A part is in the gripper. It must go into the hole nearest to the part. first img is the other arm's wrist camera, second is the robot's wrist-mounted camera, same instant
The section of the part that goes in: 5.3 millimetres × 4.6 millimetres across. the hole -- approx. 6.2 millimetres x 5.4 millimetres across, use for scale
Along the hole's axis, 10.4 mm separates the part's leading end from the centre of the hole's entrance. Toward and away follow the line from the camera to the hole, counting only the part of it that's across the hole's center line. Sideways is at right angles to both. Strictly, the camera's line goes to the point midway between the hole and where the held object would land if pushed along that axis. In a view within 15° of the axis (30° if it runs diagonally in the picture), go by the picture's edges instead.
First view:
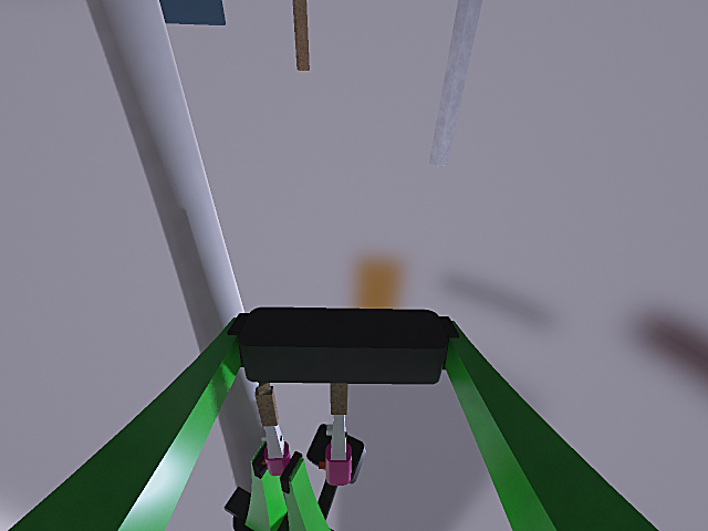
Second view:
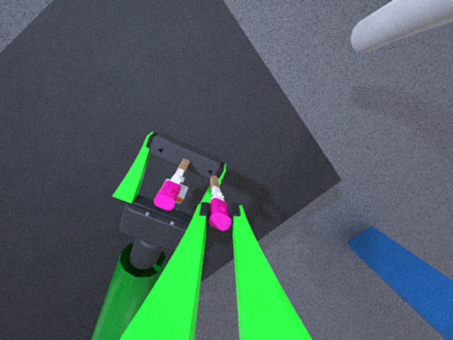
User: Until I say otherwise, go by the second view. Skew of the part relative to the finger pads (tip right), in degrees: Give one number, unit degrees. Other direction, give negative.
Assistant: -5

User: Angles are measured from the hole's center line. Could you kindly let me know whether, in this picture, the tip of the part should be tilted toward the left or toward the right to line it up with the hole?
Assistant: The tip should be tilted toward the right.

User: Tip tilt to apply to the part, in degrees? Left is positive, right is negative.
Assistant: -4°

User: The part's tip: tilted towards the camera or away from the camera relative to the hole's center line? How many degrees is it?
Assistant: away, 7°

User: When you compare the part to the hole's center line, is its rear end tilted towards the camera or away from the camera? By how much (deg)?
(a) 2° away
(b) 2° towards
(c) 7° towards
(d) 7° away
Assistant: c

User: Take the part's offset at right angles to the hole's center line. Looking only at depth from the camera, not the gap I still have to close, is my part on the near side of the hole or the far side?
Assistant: It's on the far side.

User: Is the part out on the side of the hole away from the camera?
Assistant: Yes

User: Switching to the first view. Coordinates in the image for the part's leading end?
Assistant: (262, 382)

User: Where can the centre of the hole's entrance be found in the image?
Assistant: (270, 365)

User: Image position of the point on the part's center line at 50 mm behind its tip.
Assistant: (273, 434)

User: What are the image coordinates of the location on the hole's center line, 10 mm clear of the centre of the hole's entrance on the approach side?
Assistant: (272, 382)

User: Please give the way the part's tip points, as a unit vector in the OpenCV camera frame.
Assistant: [0.06, -0.80, -0.60]

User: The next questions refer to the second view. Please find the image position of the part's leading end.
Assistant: (213, 177)

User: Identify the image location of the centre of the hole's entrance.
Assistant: (210, 171)

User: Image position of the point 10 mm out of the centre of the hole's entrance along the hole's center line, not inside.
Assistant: (209, 175)

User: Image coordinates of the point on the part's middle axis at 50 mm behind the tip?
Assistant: (216, 195)

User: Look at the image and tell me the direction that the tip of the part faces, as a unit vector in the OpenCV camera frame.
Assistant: [-0.10, -0.24, 0.97]

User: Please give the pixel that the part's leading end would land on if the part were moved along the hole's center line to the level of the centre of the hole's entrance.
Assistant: (214, 173)

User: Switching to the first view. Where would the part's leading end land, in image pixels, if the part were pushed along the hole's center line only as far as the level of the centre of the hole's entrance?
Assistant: (259, 365)
